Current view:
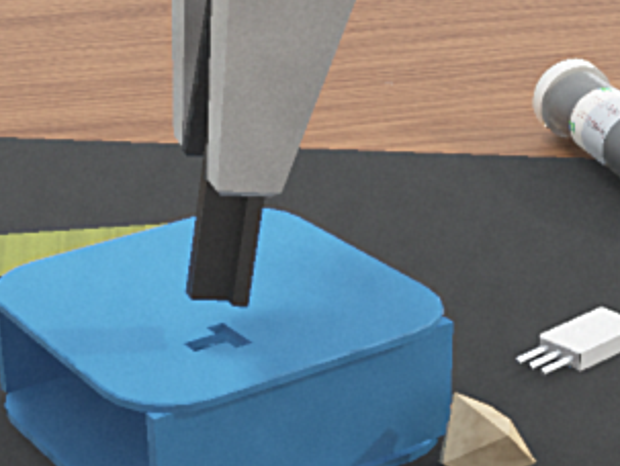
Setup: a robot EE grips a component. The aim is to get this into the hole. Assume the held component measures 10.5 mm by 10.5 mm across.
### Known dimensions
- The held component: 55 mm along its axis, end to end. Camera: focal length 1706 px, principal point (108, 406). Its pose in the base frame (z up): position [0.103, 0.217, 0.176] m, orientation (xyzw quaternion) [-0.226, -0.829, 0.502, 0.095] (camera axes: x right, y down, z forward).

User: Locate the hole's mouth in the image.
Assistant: (213, 340)
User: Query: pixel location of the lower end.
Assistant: (214, 298)
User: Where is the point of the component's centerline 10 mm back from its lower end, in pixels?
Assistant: (221, 247)
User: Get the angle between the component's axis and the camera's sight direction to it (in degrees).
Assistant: 73
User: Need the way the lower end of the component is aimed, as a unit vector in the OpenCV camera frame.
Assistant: [-0.11, 0.93, 0.36]
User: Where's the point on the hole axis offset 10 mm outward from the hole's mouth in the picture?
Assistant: (211, 292)
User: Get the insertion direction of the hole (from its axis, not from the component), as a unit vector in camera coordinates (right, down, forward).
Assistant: [0.07, 0.88, 0.48]
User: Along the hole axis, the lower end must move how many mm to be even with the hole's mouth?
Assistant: 8.4 mm
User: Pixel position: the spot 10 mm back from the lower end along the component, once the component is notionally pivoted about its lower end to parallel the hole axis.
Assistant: (211, 249)
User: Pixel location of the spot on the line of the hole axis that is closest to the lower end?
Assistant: (211, 300)
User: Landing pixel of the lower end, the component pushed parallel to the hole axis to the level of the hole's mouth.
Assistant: (215, 337)
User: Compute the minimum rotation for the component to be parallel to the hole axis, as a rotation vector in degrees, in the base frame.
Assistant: [-2, 13, 0]
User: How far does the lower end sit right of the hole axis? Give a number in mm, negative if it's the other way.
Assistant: 0.5
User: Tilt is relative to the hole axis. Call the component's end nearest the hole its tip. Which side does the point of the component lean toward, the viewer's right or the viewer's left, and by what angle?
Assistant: The viewer's left, 10°
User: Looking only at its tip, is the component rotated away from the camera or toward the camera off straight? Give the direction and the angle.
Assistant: Toward the camera, 8°
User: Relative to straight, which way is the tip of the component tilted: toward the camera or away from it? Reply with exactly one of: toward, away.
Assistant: toward
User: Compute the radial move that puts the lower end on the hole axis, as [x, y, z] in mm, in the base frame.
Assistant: [0.9, 0.7, 0.0]
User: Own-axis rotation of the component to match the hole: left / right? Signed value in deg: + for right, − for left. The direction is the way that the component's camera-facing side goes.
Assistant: 15
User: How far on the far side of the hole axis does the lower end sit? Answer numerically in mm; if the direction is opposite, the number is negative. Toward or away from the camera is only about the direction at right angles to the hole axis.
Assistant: 1.1
